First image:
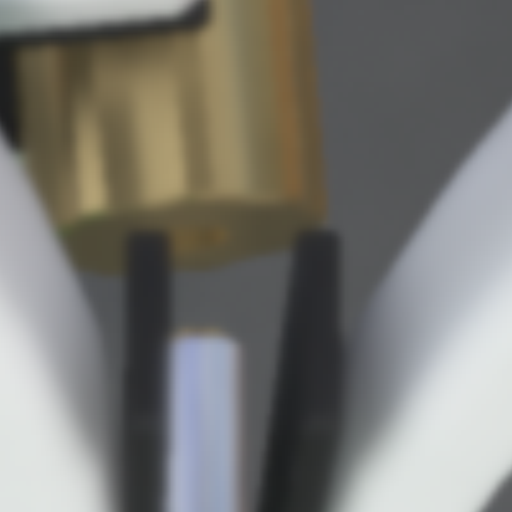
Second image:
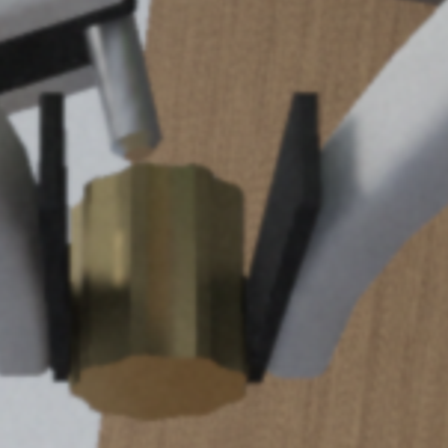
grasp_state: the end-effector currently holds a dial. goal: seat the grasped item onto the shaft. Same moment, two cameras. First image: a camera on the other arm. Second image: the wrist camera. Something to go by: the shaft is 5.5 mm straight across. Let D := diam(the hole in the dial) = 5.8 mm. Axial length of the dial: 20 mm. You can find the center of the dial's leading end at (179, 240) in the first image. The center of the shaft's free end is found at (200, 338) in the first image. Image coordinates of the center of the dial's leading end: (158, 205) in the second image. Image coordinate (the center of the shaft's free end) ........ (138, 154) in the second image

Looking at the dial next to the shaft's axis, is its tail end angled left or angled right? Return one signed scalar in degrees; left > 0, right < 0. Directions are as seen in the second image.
11
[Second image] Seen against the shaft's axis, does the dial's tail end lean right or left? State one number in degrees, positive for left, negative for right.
11
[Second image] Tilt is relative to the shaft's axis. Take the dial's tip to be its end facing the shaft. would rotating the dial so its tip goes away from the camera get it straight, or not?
no
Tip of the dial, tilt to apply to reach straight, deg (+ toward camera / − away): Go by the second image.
7°
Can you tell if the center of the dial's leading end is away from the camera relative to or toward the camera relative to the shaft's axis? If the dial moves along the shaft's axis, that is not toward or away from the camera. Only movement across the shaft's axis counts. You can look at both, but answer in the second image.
Toward
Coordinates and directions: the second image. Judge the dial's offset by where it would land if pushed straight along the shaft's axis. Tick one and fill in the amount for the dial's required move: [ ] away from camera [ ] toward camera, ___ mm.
Away from camera, 1.1 mm
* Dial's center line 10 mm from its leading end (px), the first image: (163, 65)
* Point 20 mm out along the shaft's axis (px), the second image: (178, 338)
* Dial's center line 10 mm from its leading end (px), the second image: (158, 296)
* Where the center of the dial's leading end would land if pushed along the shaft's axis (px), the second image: (145, 147)
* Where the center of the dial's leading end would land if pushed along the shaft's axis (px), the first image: (179, 343)
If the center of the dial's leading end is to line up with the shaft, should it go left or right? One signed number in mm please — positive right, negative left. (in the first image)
1.2
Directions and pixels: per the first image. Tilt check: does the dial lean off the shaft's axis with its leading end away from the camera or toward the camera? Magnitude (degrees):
Away, 12 deg
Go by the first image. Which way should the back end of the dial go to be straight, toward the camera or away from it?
Away from the camera, by 12°.
